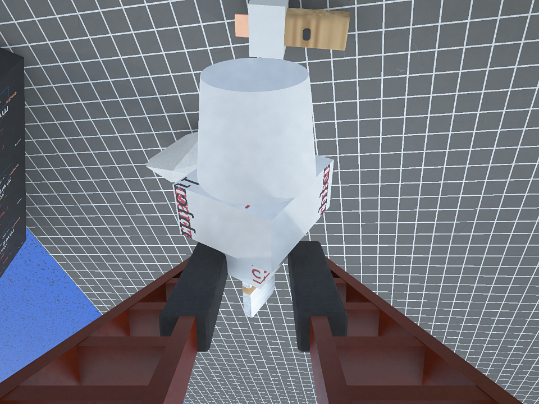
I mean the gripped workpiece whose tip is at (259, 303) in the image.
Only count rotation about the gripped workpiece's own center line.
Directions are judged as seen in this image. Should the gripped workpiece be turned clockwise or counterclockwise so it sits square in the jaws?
counterclockwise

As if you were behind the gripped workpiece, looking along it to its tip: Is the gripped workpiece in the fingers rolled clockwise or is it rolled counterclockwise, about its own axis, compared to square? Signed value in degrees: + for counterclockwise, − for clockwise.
-32

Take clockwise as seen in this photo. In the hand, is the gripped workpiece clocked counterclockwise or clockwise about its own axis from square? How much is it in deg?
32 deg clockwise
